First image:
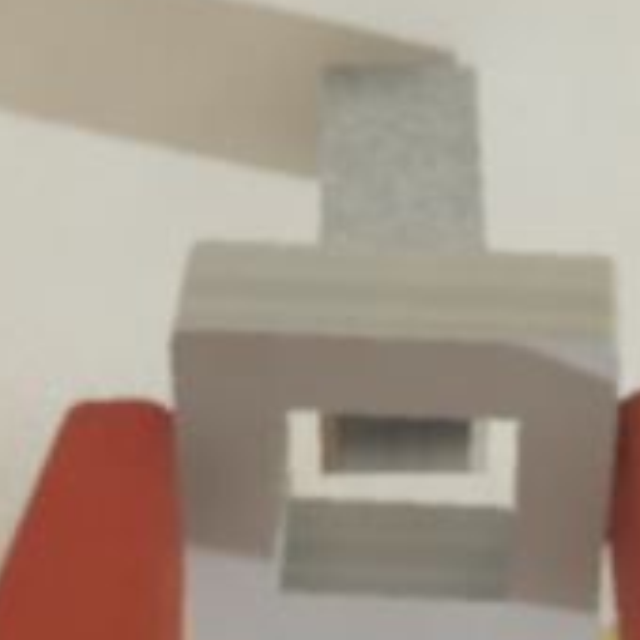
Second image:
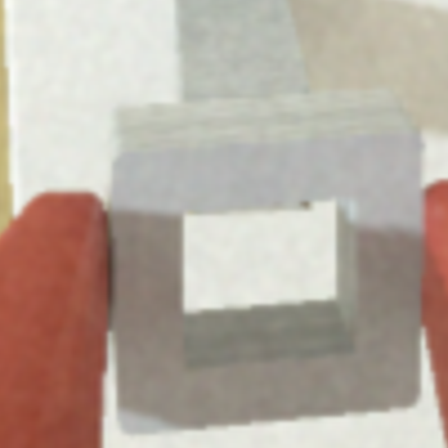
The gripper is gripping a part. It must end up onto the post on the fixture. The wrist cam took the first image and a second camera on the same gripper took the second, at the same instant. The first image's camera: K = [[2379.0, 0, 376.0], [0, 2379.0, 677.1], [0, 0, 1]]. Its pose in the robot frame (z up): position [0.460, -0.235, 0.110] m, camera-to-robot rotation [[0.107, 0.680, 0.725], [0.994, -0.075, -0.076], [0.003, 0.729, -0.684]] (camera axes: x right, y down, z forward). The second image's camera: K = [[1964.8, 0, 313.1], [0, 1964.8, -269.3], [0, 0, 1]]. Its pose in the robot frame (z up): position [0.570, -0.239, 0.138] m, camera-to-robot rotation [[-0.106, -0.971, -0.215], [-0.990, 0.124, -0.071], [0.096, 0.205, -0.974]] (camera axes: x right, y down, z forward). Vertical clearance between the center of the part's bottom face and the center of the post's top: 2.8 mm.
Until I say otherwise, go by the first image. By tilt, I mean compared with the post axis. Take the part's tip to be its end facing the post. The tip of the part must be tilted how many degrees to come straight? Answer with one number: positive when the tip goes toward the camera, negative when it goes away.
+2°
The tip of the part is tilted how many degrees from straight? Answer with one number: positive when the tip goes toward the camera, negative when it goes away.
-2°
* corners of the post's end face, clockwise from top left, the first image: (334, 370), (474, 369), (470, 473), (337, 474)
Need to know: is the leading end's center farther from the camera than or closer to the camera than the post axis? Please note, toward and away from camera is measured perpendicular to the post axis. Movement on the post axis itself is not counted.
closer
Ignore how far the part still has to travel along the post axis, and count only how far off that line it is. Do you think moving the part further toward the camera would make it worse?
Yes
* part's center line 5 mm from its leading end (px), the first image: (394, 496)
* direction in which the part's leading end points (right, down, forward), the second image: [-0.17, -0.24, 0.96]
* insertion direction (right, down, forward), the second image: [-0.10, -0.21, 0.97]
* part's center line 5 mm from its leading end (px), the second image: (268, 276)
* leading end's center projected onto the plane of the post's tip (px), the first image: (401, 367)
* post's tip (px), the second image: (249, 159)
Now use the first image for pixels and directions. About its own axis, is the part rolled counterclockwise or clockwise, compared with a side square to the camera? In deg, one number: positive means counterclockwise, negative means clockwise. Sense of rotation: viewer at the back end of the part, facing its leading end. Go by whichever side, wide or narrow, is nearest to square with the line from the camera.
+4
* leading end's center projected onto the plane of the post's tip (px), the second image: (251, 208)
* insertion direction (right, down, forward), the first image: [0.00, -0.73, 0.68]
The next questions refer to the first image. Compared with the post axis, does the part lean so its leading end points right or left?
right
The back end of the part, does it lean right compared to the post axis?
no
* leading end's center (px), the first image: (402, 413)
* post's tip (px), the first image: (404, 422)
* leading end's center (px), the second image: (254, 231)
